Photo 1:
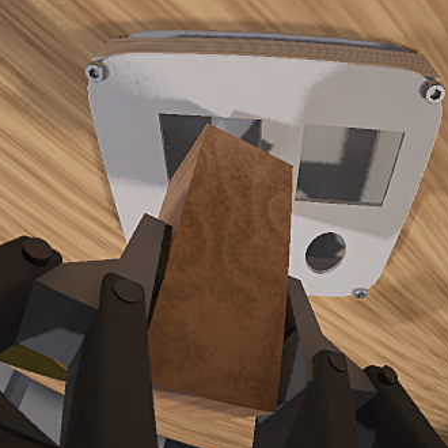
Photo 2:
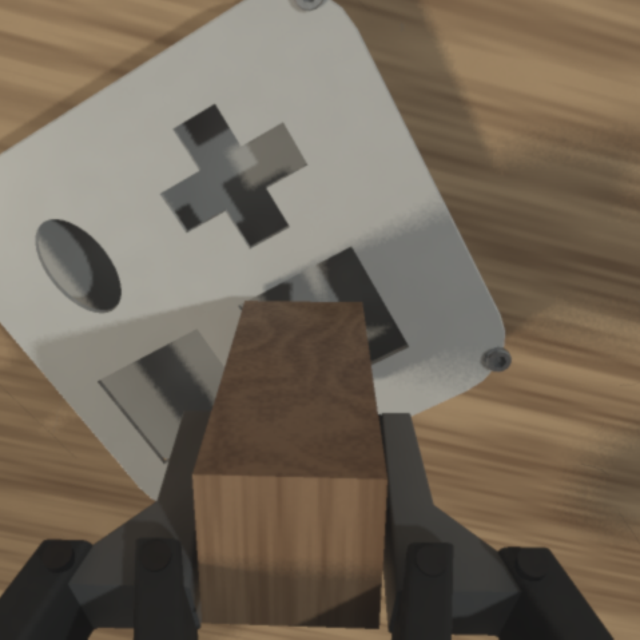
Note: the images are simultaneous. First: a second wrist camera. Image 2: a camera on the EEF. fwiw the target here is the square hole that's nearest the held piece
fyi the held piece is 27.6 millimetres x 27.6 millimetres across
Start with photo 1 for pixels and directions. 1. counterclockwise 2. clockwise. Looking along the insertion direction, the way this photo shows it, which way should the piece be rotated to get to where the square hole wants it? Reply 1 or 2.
1
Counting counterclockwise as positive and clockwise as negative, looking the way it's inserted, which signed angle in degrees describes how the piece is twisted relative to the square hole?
-29°
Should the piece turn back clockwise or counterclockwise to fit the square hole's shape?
counterclockwise
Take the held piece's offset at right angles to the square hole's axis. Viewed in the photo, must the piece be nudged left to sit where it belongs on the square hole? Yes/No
Yes
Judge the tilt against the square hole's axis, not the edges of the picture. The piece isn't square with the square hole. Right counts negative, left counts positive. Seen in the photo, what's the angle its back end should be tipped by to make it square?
2°
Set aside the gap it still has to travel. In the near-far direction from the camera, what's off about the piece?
It's too near the camera.
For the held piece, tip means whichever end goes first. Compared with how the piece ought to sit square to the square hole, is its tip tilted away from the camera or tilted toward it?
Toward it
